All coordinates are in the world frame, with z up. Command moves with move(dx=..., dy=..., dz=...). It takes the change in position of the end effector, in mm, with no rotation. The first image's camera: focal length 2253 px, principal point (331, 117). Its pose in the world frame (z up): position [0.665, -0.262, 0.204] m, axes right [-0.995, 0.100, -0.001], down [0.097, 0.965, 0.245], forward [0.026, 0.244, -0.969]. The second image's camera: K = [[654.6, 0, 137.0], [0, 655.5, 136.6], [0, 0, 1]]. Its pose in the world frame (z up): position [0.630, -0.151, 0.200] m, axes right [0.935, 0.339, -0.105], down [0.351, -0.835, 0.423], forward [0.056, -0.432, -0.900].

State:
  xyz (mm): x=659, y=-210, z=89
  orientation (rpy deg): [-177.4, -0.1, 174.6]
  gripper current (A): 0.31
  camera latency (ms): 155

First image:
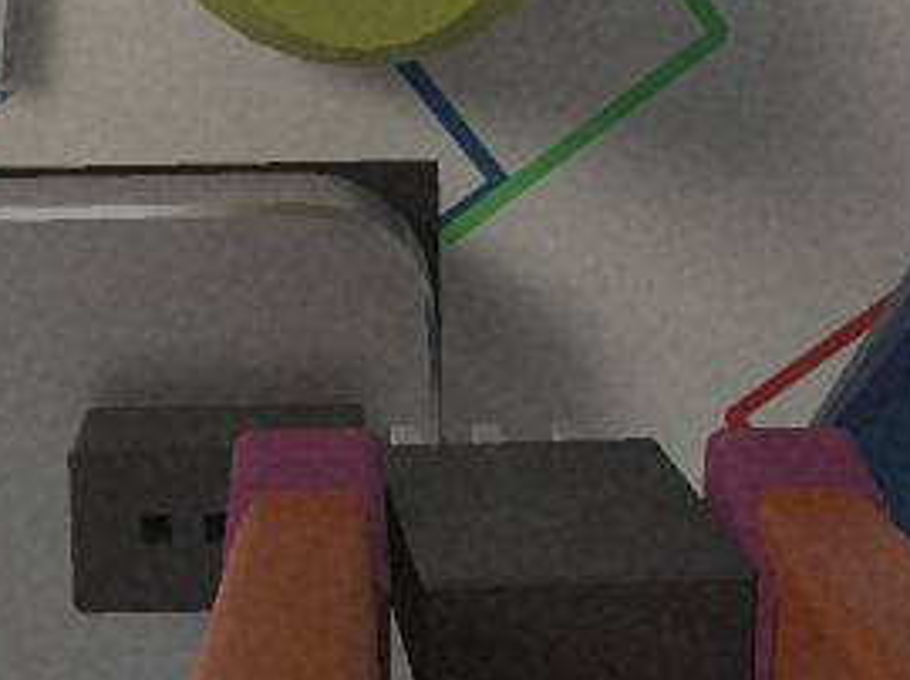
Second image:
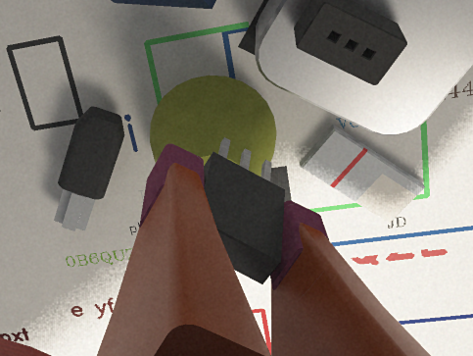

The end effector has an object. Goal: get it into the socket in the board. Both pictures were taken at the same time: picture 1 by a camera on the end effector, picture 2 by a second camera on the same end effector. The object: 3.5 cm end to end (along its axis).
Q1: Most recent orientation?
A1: [-177.4, -0.1, 174.6]
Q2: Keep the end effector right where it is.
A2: move(dx=0, dy=0, dz=0)
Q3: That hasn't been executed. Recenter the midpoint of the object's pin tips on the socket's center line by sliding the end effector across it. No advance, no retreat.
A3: move(dx=21, dy=17, dz=2)
